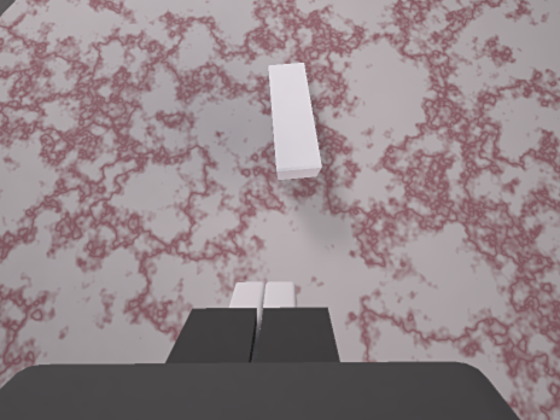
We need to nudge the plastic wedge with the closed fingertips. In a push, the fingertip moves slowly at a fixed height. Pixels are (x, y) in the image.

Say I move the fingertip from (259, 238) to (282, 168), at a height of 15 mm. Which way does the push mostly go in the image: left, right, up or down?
up

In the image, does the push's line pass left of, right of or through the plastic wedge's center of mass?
Through it

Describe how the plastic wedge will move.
It slides along with almost no turn.
